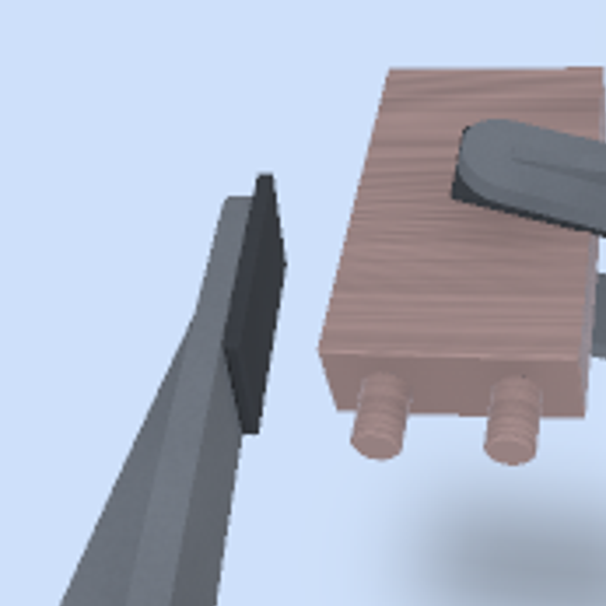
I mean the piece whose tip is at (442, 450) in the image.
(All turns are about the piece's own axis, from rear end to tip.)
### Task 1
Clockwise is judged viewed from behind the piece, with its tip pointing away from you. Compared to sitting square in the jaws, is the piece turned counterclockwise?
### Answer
No
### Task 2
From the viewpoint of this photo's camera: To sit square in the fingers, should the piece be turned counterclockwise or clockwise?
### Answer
Clockwise
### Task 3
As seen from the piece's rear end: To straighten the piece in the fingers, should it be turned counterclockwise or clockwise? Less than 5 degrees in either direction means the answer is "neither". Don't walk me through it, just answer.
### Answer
Counterclockwise
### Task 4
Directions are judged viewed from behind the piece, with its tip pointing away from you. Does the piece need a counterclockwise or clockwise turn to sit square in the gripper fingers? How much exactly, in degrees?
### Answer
Counterclockwise, 19.4 degrees
